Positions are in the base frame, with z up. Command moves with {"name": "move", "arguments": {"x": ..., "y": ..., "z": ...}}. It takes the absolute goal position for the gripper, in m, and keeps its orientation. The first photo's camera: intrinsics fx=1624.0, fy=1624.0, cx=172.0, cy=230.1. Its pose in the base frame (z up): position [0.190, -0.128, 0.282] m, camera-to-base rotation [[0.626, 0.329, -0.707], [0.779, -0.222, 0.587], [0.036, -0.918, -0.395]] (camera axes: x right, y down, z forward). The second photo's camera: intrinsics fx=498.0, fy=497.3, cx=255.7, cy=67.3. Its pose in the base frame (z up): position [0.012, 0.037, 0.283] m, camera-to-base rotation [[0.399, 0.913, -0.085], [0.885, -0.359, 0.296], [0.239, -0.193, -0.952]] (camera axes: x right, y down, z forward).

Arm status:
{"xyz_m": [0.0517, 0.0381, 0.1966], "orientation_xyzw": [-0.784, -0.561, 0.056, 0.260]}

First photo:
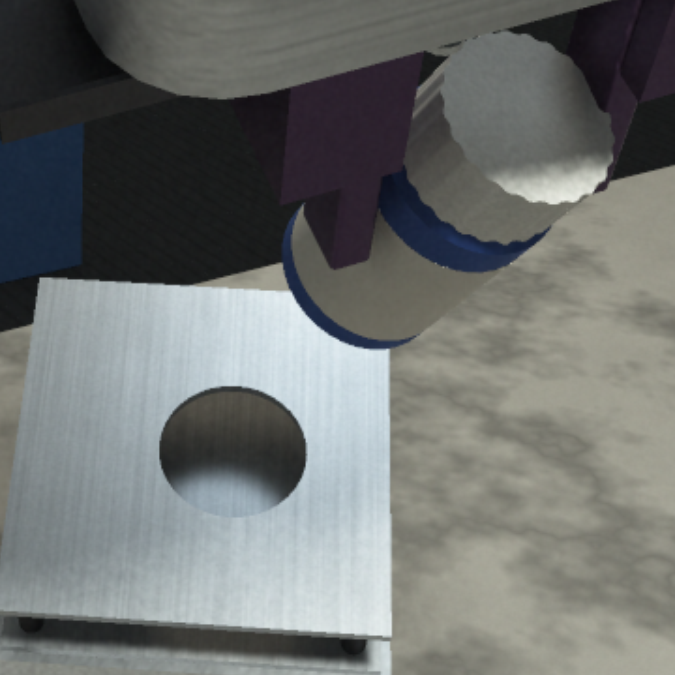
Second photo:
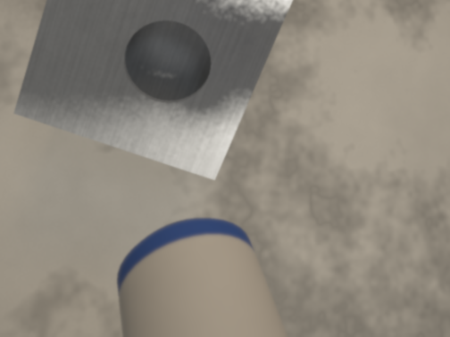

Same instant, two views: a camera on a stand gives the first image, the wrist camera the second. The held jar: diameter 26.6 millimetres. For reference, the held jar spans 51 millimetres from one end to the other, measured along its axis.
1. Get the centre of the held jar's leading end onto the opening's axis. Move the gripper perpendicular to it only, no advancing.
{"name": "move", "arguments": {"x": 0.0333, "y": 0.0317, "z": 0.2022}}
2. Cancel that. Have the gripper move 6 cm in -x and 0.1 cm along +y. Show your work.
Now at [0.0517, 0.0381, 0.1966]
Move by [-0.0600, 0.0010, 0.0000]
x: 0.0517 - 0.0600 = -0.0083
y: 0.0381 + 0.0010 = 0.0391
z: 0.1966 + 0.0000 = 0.1966
Answer: {"name": "move", "arguments": {"x": -0.0083, "y": 0.0391, "z": 0.1966}}
